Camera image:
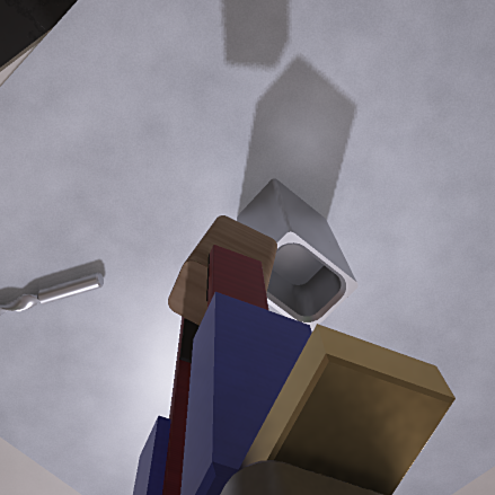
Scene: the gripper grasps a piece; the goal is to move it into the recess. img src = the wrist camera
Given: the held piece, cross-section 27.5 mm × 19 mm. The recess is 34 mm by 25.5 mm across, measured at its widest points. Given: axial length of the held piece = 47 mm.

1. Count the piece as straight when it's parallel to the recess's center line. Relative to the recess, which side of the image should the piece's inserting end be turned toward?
Left
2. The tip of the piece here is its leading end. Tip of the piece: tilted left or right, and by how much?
Right by 10°
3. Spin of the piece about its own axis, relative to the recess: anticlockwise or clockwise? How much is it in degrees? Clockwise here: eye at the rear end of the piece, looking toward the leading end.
anticlockwise, 18 deg
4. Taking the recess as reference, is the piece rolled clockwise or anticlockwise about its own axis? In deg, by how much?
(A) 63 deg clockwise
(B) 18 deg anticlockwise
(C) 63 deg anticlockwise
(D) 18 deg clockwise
B
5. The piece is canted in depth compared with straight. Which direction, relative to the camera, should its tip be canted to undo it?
Toward the camera
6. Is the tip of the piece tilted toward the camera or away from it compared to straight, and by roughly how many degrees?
Away from the camera, 11°
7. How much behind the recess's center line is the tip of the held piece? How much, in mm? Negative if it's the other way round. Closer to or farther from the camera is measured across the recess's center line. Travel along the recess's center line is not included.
-25.7
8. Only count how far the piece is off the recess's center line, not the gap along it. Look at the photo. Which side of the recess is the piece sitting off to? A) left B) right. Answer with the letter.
A
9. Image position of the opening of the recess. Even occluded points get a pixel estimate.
[299, 283]
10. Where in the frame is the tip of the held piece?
[240, 247]
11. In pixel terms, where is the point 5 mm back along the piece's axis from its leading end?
[238, 251]
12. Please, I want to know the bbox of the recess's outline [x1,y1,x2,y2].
[250, 240, 348, 324]
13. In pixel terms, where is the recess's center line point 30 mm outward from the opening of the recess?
[313, 331]
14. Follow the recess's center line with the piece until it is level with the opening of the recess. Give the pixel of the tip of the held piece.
[239, 240]
